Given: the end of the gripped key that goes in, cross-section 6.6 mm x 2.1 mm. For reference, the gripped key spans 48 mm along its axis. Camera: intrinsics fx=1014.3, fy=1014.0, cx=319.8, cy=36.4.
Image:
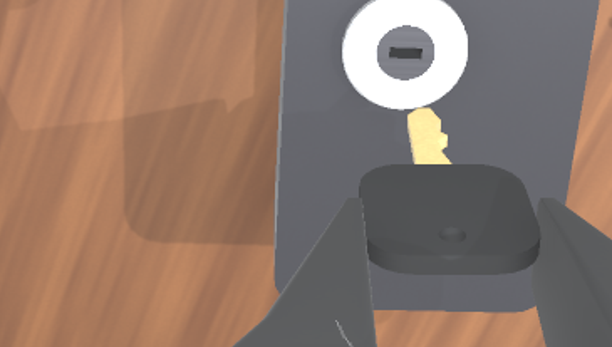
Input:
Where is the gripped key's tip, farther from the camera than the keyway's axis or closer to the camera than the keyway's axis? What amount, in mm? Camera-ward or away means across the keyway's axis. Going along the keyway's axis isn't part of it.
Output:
0.0 mm
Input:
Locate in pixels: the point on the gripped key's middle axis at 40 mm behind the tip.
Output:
[449, 233]
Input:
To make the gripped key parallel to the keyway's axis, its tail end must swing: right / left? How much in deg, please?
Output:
right, 3 deg
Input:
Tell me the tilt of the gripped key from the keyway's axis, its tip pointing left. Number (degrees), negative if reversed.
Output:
-3
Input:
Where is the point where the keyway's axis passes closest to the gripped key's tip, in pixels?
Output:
[424, 112]
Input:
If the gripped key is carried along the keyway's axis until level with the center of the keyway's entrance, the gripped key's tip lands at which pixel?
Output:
[404, 53]
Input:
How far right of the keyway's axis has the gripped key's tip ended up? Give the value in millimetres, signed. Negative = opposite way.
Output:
-0.1
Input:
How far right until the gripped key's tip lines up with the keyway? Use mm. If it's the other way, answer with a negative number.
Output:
0.1
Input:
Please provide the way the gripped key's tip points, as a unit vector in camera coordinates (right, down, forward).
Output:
[0.00, -0.38, 0.93]
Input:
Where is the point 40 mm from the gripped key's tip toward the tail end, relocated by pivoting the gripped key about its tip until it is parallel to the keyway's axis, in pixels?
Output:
[461, 230]
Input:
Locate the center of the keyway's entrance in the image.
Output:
[405, 53]
